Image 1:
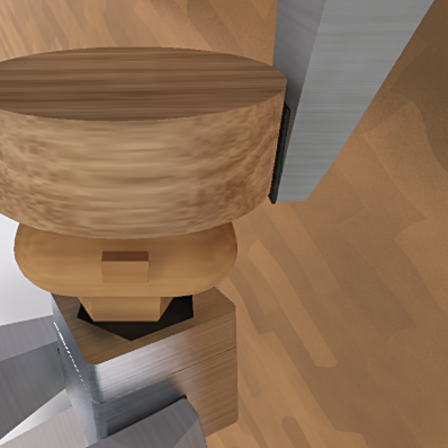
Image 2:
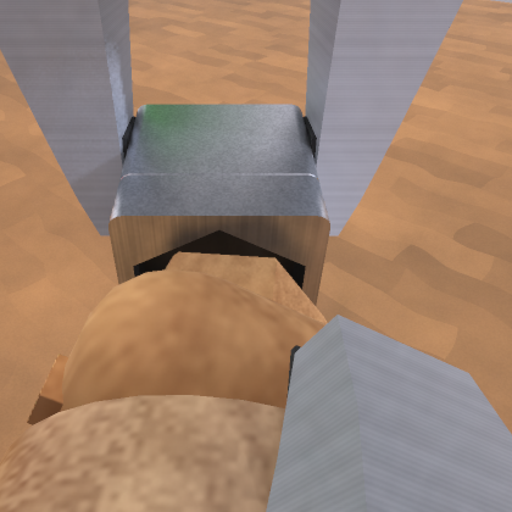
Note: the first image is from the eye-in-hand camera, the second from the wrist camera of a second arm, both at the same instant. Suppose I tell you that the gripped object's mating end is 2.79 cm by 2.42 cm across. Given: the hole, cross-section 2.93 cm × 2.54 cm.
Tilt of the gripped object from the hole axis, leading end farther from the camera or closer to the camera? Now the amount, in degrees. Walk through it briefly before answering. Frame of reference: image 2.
If it were straight, the gripped object would be seen about 52° from end-on
It's seen about 53° from end-on
Its rear end leans 53 - 52 = 1° farther from the camera, so its leading end points closer to the camera
Answer: closer, 1°

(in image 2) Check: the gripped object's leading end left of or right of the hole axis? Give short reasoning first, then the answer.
Leading end at (232, 308), hole at (219, 298)
Gap along the axis ≈ 3.3 mm
Pushed straight in, it lands at (232, 291)
Its miss has a component of 13.2 px right
Scale that way ≈ 6.46 px/mm
Offset = 13.2 / 6.46 = 2.0 mm
Answer: right

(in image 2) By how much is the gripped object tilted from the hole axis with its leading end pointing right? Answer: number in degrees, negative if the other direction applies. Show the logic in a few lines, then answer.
Leading end at (232, 308)
20 mm back along its center line: (206, 445)
If it were straight, that would be at (236, 447)
The difference has a component of 30.0 px left
At about 8.47 px/mm, that's 30.0 / 8.47 = 3.5 mm
Its rear end leans asin(3.5 / 20) = 10° that way, so its leading end points right
Answer: 10

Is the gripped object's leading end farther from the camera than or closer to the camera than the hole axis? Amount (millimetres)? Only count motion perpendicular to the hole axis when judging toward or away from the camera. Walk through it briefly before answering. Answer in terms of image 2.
Image 2: leading end at (232, 308), hole at (219, 298)
Image 1: leading end at (125, 282), hole at (136, 296)
Let g be the gap along the axis, d the offset away from image 2's camera, and s the offset to the right in image 2
s ≈ 2.0 mm
In image 2 it looks 1.5 mm out along the axis: 0.78 g + 0.63 d - 0.01 s = 1.5
In image 1 it looks -2.3 mm across the axis (right is positive): 0.92 d - 0.39 s = -2.3
Solving: g = 3.3 mm, d = -1.7 mm
Answer: closer, 1.7 mm
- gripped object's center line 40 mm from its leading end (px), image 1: (123, 122)
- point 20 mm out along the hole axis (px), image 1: (128, 218)
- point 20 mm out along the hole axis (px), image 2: (219, 426)
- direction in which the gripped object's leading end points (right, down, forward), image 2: [0.18, -0.62, 0.77]
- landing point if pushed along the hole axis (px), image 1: (126, 294)

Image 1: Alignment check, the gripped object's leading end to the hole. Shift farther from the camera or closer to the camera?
closer

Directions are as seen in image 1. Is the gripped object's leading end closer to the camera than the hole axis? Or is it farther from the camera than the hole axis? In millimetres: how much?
farther, 1.3 mm
